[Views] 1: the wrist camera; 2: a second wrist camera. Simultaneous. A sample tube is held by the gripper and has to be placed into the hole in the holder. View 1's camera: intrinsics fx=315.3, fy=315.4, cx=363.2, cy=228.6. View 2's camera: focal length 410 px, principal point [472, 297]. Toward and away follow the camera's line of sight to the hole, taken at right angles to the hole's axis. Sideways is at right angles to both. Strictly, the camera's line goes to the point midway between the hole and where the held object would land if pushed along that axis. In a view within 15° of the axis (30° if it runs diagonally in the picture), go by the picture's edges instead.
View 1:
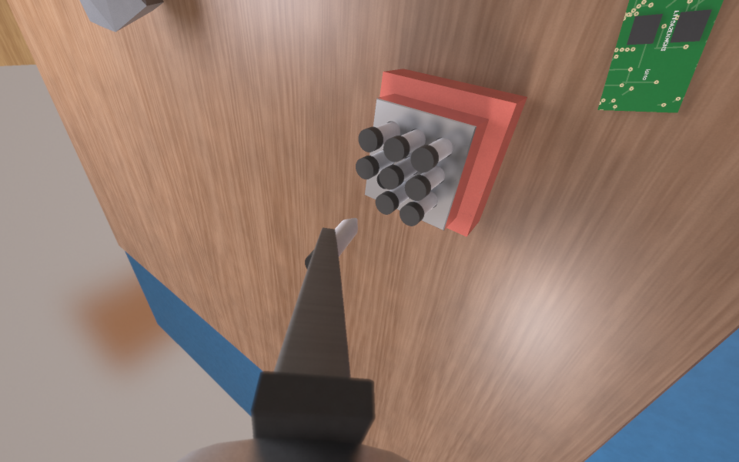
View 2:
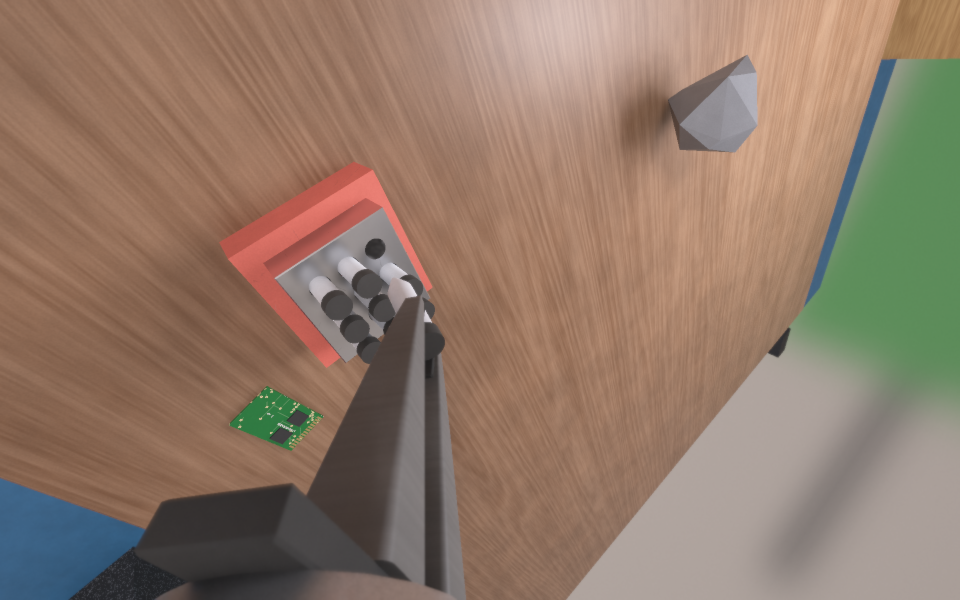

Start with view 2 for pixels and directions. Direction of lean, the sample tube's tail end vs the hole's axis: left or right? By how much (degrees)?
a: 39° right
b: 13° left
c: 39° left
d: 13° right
b
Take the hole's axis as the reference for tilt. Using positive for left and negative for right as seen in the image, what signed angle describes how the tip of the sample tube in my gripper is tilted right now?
-13°
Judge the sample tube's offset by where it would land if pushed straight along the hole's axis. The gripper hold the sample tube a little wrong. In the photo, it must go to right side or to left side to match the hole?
Right side
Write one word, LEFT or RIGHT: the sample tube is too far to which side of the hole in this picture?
LEFT
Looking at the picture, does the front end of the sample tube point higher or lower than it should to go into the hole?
higher
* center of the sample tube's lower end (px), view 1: [355, 219]
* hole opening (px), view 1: [384, 180]
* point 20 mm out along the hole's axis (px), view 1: [365, 192]
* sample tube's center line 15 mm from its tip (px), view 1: [343, 234]
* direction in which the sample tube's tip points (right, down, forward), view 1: [0.37, -0.49, 0.79]
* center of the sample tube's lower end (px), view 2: [394, 279]
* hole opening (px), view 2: [375, 248]
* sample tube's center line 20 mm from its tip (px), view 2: [408, 308]
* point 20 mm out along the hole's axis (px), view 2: [394, 263]
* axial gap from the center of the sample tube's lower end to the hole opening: 38.9 mm
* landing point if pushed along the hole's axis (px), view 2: [355, 249]
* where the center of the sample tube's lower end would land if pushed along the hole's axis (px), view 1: [393, 194]
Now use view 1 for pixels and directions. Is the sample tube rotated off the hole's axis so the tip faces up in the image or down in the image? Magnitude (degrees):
10° up
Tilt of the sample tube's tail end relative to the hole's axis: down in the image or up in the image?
down
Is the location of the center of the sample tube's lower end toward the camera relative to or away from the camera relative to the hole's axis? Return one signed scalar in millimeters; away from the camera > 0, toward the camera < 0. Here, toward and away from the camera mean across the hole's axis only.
-1.1
